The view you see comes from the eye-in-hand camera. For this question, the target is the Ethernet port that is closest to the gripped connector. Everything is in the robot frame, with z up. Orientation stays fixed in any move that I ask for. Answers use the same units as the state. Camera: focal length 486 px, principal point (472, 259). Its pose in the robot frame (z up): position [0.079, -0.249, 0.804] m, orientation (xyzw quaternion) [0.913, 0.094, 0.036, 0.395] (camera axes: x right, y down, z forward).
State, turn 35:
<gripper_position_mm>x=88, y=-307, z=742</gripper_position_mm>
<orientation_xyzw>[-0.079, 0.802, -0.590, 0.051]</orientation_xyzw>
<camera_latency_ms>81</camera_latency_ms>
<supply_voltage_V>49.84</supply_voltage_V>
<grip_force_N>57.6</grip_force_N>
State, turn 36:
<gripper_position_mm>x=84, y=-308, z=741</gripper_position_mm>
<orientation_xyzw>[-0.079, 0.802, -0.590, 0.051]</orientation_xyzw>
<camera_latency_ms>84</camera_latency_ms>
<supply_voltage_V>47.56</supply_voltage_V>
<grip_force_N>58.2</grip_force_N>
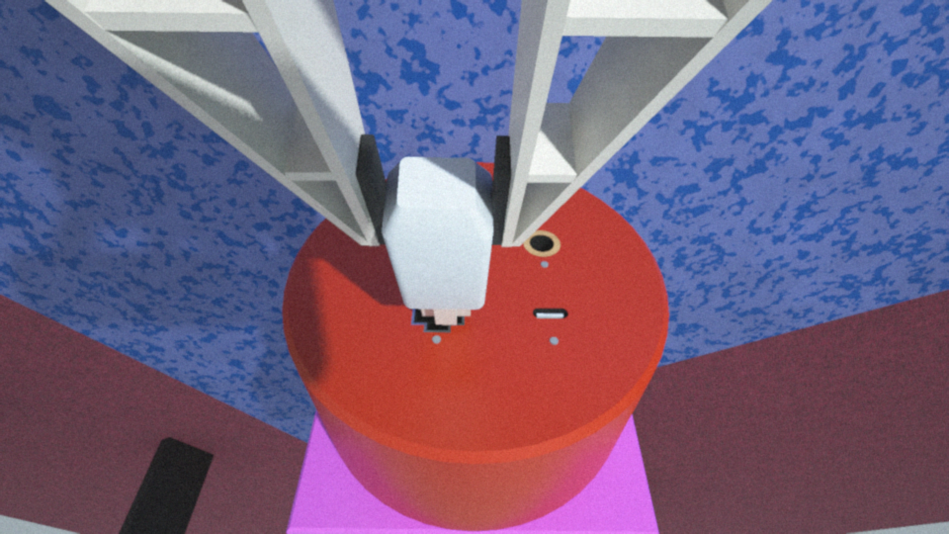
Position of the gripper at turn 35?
x=88, y=-307, z=742

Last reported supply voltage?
47.56 V
